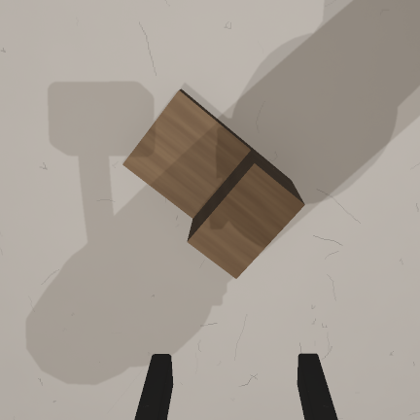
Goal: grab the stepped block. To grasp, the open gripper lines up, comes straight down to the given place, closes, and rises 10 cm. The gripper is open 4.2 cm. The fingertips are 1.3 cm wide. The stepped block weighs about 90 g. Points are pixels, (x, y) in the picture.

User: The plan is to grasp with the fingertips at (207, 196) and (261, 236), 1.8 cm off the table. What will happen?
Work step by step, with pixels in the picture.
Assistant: Way in: clear.
The fingers overlap it by 3.6 cm from their tips.
Width at the pads: 3.4 cm
Once gripped, the pads press on it head-on.
Weight: about 90 g
Center of mass: (226, 192), 1.7 cm horizontally from the middle of where it's gripped
The pads can hold that.
Answer: It's held firmly, and lifts cleanly.
